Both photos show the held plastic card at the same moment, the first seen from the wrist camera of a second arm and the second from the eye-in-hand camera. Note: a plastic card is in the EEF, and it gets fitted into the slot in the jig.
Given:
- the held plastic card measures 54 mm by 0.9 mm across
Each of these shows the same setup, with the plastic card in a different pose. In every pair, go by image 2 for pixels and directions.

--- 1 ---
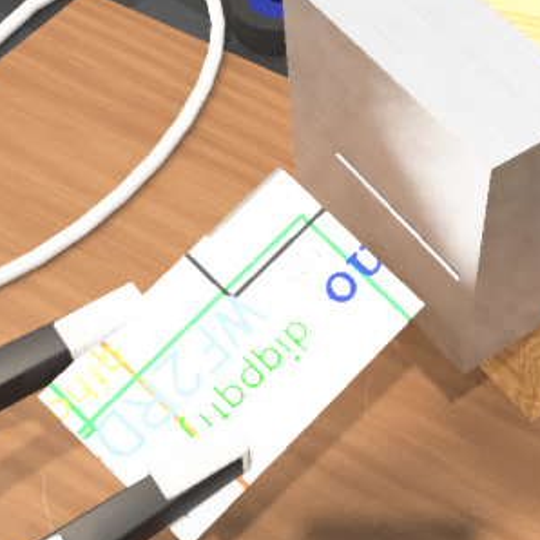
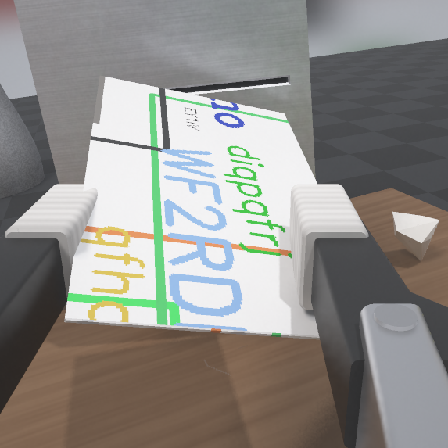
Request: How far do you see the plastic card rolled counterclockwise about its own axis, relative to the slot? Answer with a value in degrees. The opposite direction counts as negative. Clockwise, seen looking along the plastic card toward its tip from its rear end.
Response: -21
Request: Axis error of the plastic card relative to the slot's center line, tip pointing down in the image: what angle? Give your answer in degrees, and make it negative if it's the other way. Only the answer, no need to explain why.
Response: -16
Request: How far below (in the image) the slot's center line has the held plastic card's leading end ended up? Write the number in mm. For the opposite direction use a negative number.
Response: 0.0
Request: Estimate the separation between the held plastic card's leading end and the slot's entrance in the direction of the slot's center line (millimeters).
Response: 14.4 mm

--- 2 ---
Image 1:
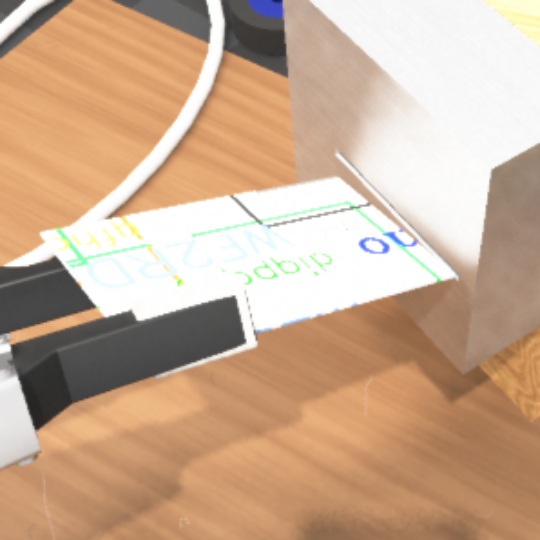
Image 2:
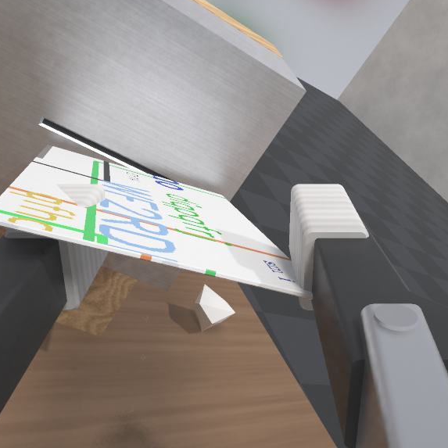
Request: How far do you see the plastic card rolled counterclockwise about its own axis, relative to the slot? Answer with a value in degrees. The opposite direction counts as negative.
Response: 11
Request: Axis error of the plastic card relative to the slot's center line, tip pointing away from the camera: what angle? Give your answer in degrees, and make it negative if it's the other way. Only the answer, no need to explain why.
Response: 18
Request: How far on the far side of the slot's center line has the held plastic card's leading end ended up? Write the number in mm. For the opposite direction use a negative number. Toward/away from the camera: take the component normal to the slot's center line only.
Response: 1.2
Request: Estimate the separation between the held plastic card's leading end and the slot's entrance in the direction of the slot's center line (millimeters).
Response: 3.0 mm

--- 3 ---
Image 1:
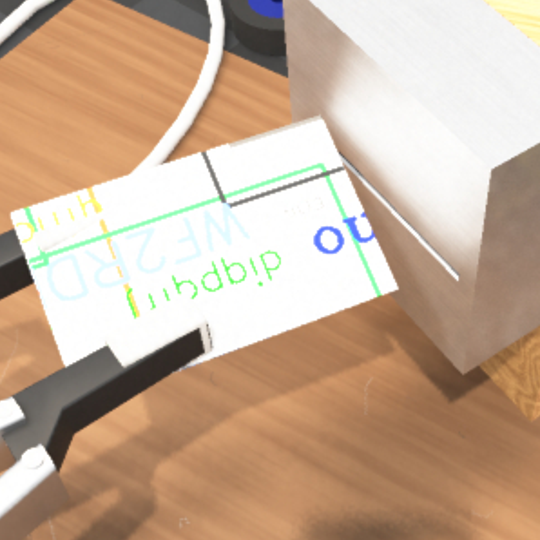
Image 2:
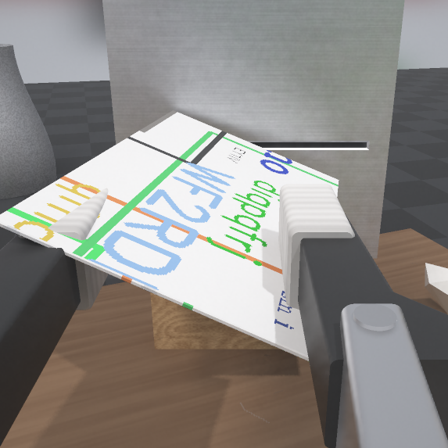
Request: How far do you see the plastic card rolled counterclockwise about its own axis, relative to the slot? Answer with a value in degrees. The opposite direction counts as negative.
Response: -20
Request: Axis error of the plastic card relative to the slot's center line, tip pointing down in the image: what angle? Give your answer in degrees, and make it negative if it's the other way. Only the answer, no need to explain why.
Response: 0
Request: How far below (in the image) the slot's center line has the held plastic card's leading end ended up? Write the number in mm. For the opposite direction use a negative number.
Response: -1.5
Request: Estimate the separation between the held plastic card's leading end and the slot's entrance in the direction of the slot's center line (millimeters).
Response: 6.4 mm
